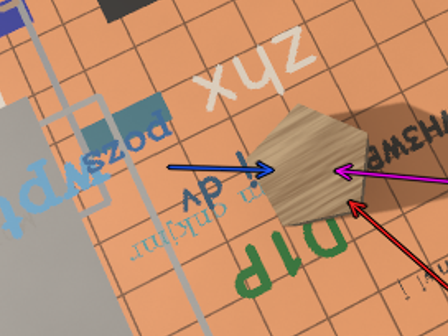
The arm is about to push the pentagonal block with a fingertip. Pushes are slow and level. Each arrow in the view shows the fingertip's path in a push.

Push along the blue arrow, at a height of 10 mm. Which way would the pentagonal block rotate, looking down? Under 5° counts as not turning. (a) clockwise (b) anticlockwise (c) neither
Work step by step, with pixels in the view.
The push goes from [169, 167] to [271, 170].
In the view, it goes mostly right.
The center of mass is at [315, 169].
The push's line passes through the center of mass.
Pushing right, through the center of mass, slides it with almost no turn.
Answer: c
